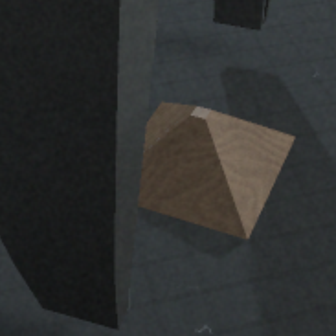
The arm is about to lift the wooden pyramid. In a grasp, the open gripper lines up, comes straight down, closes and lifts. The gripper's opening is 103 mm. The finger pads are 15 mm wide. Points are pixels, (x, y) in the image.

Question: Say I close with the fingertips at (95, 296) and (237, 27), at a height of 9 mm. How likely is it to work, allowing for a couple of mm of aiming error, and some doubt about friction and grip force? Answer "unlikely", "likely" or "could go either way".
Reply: unlikely
